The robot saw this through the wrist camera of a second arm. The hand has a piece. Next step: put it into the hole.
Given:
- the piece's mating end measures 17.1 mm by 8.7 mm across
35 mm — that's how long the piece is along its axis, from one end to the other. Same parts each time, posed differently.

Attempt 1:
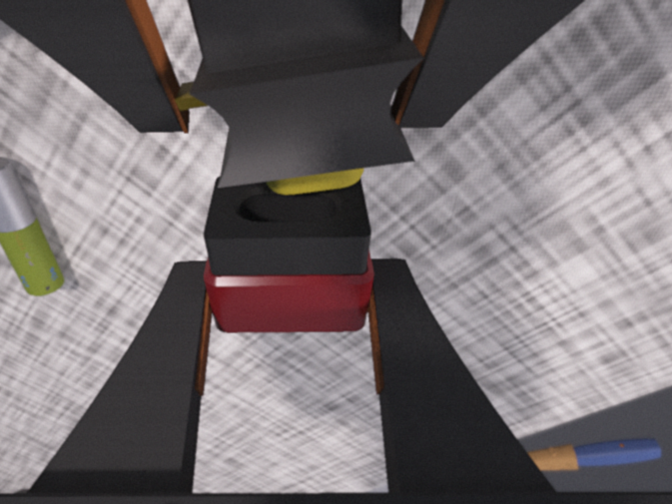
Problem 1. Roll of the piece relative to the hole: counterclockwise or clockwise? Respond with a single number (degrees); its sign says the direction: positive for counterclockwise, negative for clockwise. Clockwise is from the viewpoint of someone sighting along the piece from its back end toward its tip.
+1.3
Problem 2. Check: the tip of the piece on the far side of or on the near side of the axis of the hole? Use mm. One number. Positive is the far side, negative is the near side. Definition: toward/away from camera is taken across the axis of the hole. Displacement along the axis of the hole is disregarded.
+2.8
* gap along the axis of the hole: 3.3 mm

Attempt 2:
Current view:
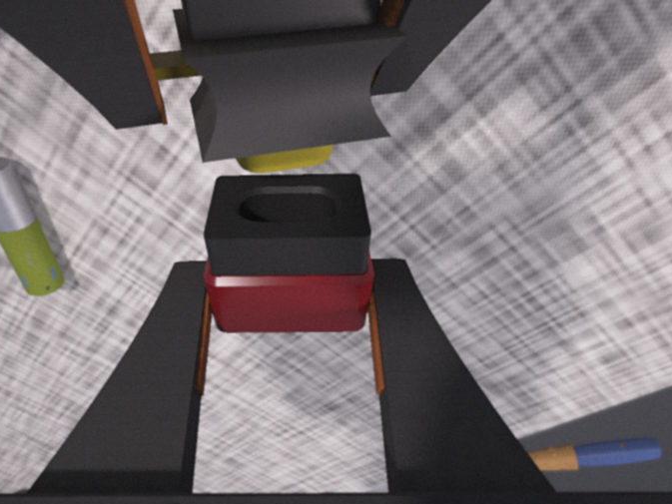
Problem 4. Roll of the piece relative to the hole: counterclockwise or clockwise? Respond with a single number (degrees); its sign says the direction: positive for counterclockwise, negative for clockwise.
+14.2
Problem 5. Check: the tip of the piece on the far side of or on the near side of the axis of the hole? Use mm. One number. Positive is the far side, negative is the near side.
+6.0
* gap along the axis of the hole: 5.5 mm

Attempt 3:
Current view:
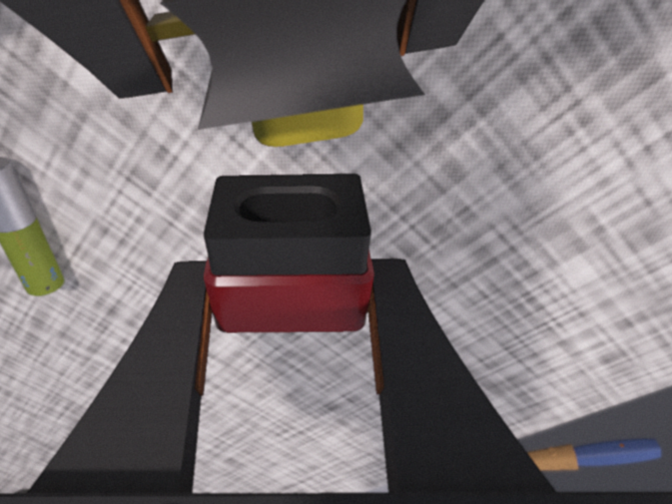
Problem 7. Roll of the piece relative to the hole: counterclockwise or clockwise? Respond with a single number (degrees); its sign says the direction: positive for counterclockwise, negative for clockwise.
+3.3
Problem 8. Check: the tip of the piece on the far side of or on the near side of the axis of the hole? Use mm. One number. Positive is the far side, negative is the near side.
+0.9
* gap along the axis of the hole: 12.9 mm

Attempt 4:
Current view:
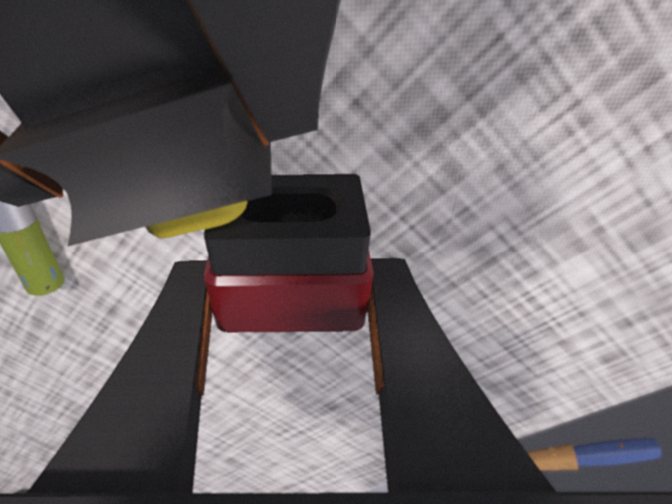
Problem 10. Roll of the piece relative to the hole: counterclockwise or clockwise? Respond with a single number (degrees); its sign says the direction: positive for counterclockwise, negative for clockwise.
+2.5
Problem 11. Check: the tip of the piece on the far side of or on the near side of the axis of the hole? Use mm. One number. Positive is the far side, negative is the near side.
-5.3
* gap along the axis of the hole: 3.3 mm

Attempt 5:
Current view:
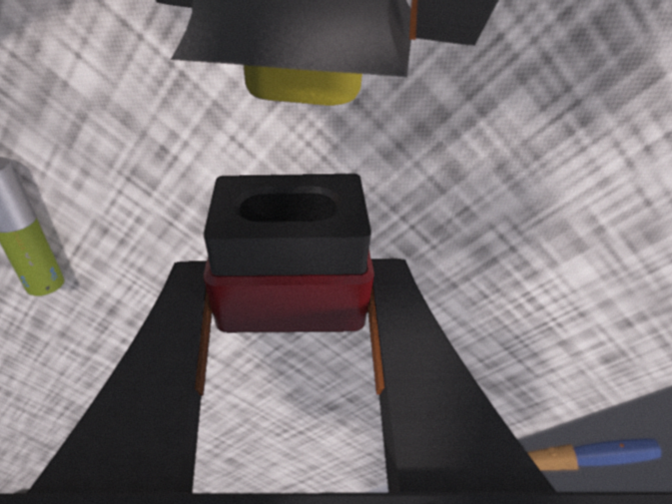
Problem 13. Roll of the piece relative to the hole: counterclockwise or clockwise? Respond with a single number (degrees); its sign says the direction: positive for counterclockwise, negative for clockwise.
-12.6
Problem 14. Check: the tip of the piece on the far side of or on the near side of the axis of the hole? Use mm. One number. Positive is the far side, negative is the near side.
+2.0
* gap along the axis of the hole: 18.5 mm
